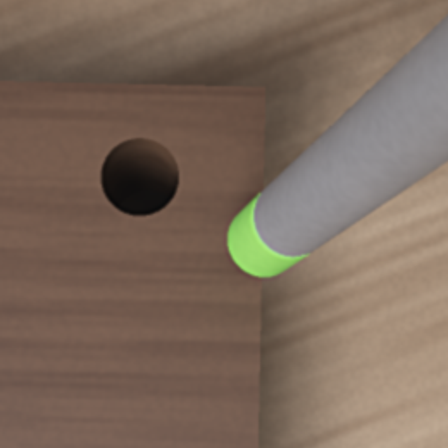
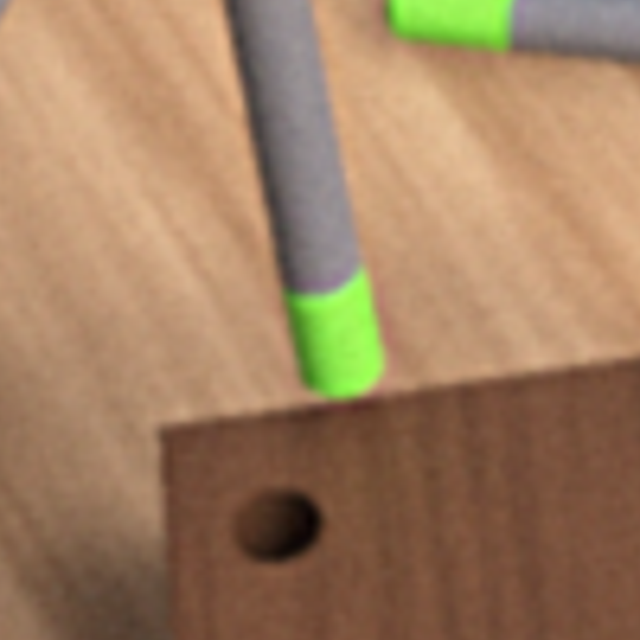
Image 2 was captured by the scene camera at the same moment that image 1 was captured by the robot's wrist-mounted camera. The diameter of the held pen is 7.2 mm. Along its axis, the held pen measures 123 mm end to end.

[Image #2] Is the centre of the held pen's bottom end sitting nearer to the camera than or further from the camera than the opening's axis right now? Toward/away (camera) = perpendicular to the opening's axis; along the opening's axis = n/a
further

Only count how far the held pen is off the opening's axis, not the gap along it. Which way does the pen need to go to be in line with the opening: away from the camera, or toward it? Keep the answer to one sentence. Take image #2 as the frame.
It needs to go toward the camera.

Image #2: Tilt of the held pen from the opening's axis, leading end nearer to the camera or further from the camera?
nearer

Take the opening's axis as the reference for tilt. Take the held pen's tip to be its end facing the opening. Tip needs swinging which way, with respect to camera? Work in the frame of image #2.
Away from the camera.

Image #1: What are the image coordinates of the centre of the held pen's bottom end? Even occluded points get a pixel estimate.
(261,242)

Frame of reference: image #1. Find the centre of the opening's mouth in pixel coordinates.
(139,177)

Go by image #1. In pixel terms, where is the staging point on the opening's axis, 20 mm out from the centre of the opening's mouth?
(131,126)

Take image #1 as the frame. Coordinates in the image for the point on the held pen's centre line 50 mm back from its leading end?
(433,104)

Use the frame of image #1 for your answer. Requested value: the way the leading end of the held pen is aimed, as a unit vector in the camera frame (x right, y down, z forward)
[-0.18, 0.03, 0.98]

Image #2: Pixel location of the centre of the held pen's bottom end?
(342,377)

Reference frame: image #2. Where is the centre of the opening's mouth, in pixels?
(276,525)

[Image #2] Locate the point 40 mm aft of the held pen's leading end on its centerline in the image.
(270,18)

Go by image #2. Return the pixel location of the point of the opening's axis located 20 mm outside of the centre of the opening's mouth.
(243,382)

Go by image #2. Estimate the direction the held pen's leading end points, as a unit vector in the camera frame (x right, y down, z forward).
[0.07, 0.79, 0.62]

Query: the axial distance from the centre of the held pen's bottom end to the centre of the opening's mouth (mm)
3.4 mm

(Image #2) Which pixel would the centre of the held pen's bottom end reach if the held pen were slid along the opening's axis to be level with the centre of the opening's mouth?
(347,400)

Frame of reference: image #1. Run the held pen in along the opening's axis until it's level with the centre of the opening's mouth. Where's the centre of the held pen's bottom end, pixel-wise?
(260,248)
